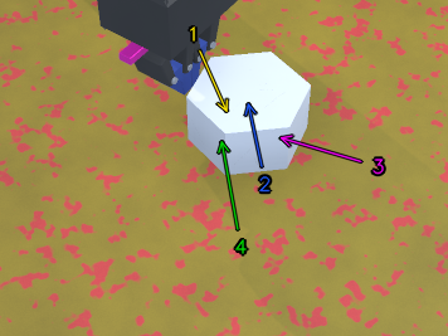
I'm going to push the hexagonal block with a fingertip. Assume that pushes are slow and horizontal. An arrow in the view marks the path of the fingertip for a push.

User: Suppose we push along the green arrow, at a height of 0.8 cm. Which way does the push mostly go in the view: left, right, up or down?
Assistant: up

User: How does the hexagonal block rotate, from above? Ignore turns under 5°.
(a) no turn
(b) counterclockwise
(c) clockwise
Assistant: c
